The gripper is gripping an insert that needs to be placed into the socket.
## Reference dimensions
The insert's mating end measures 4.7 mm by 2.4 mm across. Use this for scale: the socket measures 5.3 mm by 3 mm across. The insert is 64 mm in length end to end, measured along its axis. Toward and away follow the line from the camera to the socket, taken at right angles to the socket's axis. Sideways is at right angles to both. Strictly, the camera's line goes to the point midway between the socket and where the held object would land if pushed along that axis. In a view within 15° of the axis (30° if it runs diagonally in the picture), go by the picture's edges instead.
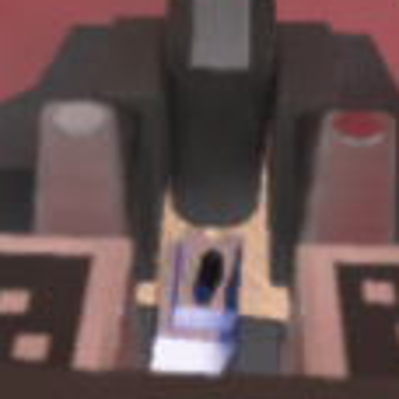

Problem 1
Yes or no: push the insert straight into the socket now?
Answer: No. Tilt the insert's rear end 10 degrees right and 7 degrees towards the camera, pivoting on its tip. Roll it 2 degrees clockwise, as seen from its rear end. Shift the insert 2 mm right. Then guide it straight in.
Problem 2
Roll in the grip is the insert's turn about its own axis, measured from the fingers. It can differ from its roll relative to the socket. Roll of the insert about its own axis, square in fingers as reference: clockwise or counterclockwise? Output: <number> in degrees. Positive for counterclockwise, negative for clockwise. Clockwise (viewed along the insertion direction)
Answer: 0
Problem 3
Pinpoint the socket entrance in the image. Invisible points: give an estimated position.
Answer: [211, 269]
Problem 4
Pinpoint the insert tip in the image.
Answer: [214, 222]
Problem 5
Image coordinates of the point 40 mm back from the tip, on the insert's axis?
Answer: [220, 30]
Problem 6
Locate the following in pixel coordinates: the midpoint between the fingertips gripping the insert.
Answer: [219, 105]
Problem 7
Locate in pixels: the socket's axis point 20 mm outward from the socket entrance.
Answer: [232, 223]
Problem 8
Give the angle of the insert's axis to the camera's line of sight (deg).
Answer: 28 degrees
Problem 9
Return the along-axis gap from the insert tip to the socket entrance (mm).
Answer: 17 mm
